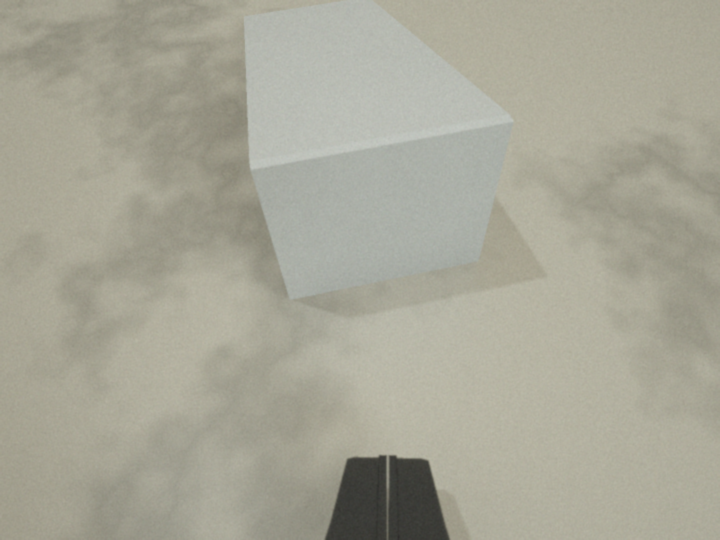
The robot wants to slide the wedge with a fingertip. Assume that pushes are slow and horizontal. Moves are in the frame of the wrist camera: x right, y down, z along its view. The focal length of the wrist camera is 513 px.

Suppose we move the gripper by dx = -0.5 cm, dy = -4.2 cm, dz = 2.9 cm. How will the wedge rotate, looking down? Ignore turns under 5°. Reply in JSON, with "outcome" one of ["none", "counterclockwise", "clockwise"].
{"outcome": "none"}
